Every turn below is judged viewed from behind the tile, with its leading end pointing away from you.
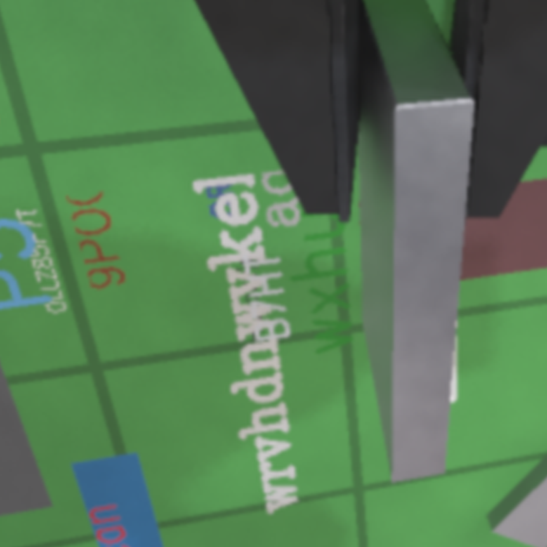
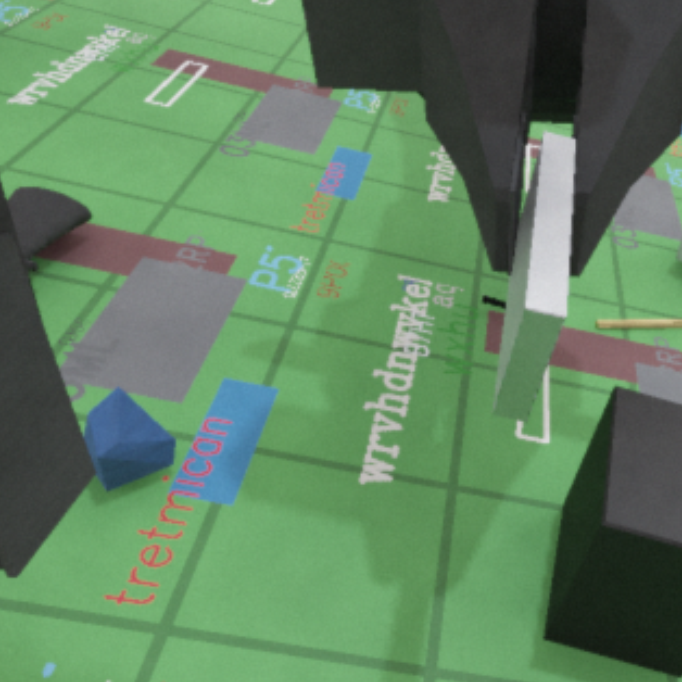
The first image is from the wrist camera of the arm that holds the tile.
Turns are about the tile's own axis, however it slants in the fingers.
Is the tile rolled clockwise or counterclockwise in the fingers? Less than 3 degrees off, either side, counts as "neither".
counterclockwise
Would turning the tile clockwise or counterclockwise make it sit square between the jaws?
clockwise
